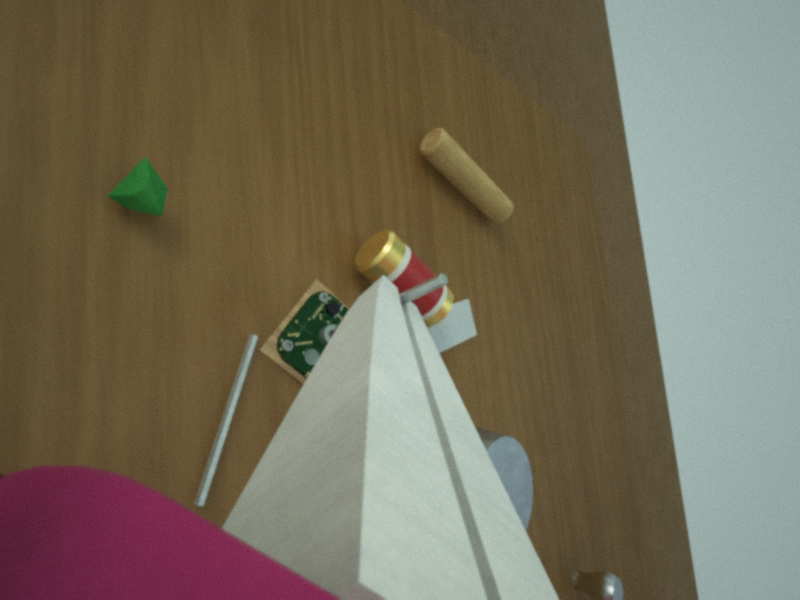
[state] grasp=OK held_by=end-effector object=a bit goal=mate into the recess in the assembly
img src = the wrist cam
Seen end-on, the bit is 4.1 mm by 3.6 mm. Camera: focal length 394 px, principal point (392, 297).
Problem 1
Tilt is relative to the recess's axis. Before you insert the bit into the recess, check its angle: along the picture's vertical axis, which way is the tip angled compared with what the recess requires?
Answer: Down
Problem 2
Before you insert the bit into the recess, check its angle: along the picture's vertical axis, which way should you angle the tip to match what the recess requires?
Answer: Up
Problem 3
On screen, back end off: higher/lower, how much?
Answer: Higher, 2°
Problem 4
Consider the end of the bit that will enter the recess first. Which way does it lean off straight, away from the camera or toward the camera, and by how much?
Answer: Toward the camera, 4°
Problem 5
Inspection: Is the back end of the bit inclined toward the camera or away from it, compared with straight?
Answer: The back end is inclined 4° away from the camera.
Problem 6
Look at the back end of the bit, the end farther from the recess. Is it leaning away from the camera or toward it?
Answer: Away
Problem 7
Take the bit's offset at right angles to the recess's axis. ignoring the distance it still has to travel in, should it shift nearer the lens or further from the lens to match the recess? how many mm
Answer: further from the lens, 3.4 mm
